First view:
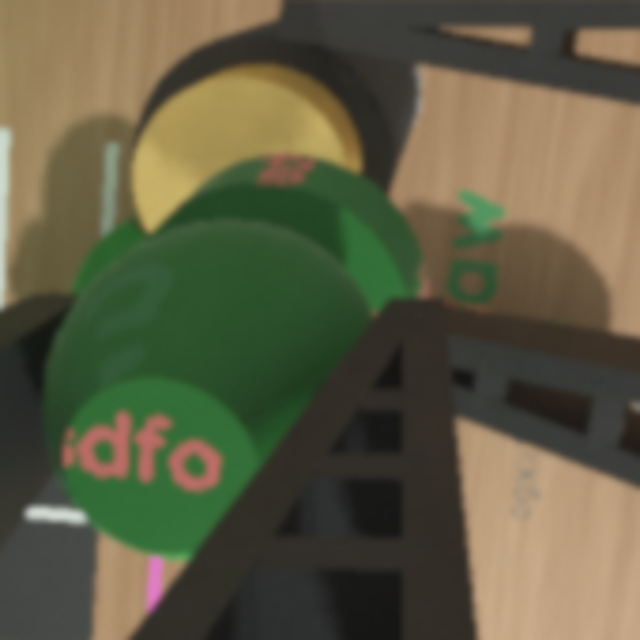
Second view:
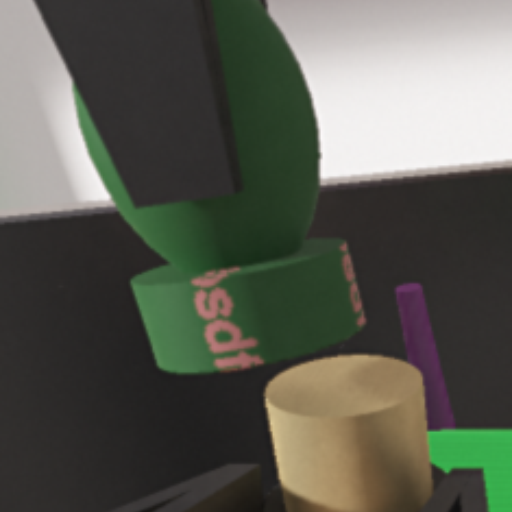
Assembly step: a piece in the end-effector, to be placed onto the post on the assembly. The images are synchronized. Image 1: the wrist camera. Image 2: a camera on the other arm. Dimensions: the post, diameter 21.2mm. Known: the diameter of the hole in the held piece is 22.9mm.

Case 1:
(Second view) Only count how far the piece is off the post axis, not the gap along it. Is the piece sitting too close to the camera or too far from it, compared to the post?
Too close

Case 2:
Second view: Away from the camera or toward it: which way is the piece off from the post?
toward

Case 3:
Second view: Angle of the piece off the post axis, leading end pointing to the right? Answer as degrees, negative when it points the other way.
6

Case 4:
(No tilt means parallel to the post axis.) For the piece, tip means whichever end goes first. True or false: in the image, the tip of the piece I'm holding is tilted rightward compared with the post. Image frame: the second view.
True

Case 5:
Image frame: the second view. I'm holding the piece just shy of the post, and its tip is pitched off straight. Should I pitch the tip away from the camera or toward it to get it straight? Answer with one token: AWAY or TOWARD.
AWAY

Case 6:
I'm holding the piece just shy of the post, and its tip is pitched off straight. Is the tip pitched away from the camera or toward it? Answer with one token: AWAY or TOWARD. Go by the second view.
TOWARD
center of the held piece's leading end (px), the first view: [296, 280]
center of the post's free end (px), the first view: [242, 183]
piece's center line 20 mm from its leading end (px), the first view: [242, 355]
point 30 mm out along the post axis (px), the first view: [191, 233]
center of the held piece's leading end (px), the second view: [265, 342]
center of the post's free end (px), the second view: [345, 384]
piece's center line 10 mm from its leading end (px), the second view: [243, 265]
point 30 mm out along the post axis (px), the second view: [315, 162]
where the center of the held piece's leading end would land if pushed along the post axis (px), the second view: [276, 405]
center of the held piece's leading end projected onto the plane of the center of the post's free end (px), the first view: [306, 263]

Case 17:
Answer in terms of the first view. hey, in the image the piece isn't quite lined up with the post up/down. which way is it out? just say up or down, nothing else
down

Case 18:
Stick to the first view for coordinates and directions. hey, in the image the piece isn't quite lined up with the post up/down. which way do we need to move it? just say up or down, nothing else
up

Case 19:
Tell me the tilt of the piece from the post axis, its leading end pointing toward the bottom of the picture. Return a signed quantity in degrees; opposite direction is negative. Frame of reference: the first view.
-7
